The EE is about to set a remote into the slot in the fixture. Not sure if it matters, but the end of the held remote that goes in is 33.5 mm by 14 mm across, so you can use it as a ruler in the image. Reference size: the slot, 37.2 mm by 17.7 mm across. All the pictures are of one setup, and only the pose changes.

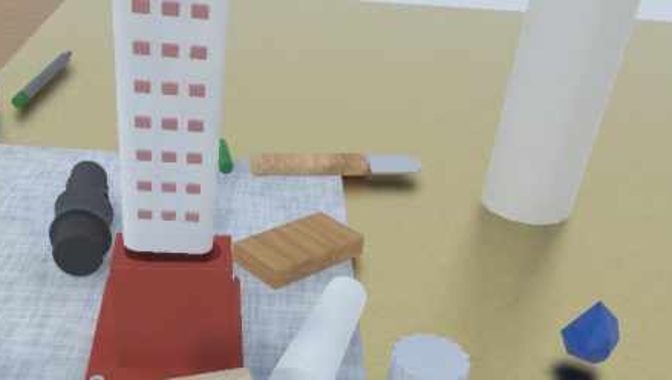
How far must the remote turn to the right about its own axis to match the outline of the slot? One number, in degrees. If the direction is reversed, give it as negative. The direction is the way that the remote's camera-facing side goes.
-2
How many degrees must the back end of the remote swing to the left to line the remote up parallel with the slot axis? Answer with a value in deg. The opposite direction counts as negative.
+2
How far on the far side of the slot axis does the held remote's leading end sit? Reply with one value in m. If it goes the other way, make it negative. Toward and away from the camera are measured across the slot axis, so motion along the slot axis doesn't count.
-0.0028

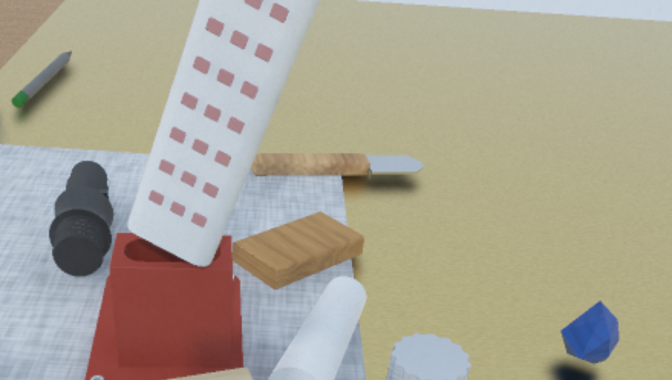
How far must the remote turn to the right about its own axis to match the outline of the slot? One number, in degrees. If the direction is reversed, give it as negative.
+19
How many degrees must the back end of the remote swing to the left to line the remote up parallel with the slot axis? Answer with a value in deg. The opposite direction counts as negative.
+19
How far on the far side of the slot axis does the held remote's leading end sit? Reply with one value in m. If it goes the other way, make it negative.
-0.0097

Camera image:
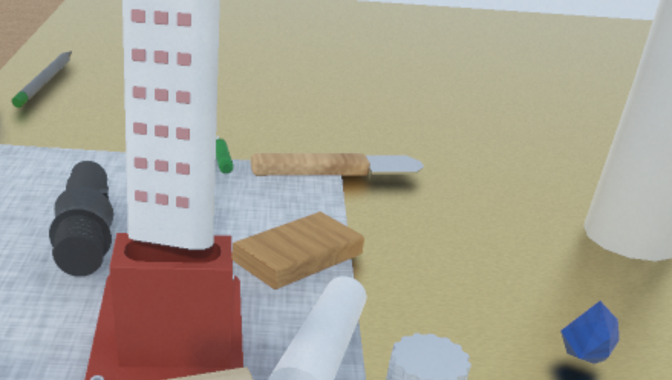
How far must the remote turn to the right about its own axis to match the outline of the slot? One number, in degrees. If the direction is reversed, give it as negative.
+23
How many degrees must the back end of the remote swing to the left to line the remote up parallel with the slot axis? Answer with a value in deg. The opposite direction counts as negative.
+2
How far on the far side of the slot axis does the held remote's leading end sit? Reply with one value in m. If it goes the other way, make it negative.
+0.0005

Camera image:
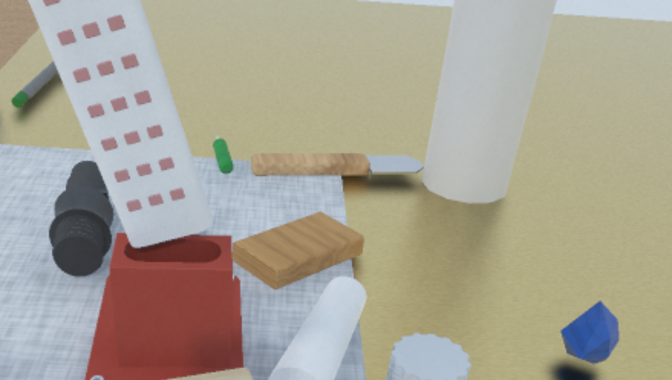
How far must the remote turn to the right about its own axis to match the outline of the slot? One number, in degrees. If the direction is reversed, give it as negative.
0
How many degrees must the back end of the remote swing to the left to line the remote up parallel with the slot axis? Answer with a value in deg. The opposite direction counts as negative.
-17
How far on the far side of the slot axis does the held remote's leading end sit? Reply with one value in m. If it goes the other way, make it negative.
+0.0056

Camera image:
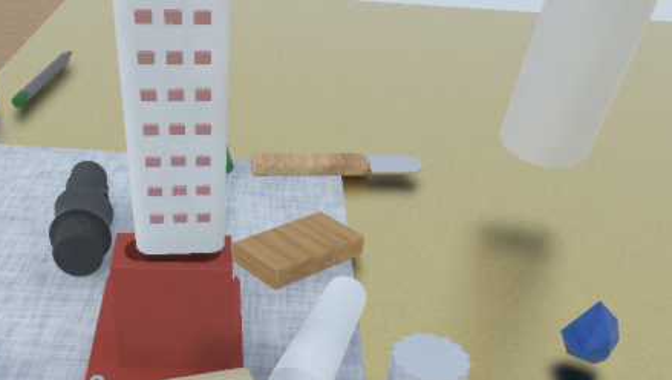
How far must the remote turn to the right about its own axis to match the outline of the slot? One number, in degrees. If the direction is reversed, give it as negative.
-5
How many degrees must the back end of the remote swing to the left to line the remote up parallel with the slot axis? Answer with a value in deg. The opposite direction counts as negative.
0
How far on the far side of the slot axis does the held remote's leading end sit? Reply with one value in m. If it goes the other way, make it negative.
-0.0012

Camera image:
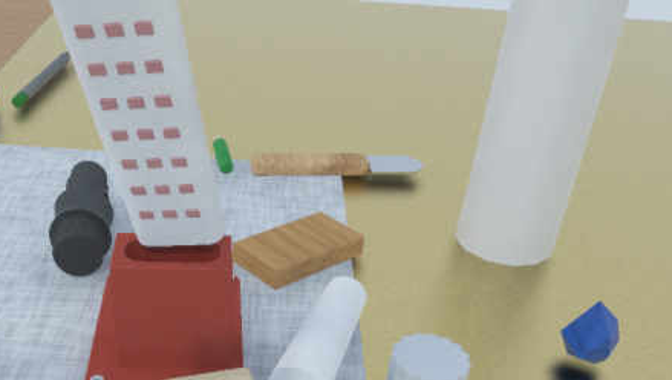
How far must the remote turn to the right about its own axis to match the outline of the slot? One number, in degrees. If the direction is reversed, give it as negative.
+6
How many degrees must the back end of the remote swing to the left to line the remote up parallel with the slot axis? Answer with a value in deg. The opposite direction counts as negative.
-10

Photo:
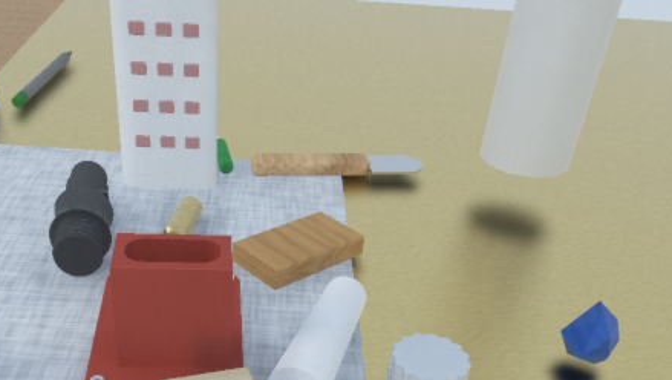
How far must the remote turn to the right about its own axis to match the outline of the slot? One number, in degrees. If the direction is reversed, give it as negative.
0
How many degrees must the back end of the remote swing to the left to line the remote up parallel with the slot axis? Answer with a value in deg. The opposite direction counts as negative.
0
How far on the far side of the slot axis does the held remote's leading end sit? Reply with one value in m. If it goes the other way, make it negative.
0.0000

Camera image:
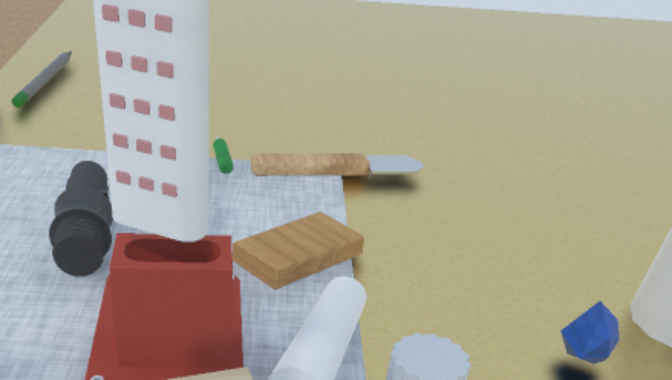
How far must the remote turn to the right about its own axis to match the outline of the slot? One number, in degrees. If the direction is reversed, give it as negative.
+27
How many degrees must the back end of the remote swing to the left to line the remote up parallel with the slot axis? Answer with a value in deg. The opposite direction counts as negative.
0
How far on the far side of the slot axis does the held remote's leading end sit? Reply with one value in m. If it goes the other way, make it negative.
-0.0292
